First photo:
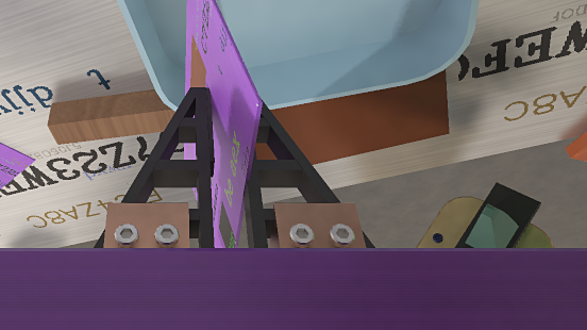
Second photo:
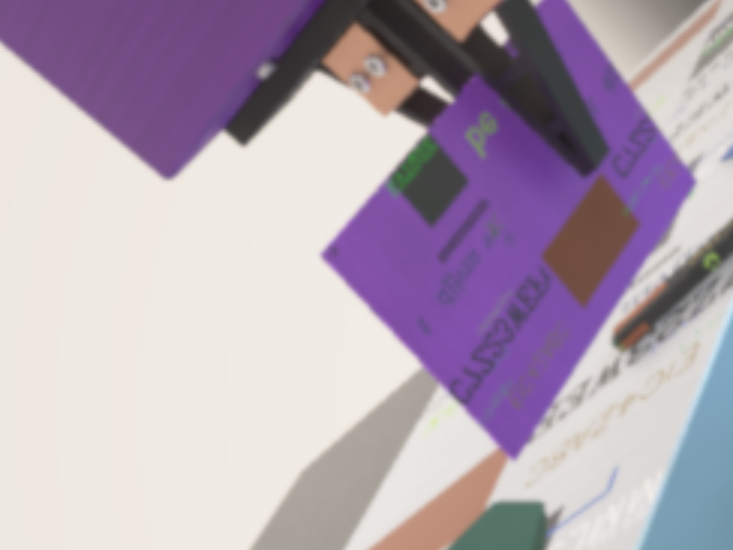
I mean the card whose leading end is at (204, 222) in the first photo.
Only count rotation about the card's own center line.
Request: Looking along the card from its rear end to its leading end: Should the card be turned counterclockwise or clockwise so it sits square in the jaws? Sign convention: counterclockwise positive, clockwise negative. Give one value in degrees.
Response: -13
